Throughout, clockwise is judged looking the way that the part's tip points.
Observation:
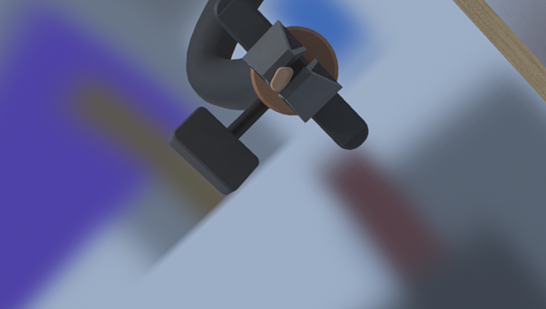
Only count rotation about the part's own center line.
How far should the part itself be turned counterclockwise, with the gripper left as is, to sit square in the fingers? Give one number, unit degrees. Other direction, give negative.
17
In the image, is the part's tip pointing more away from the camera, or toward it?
toward
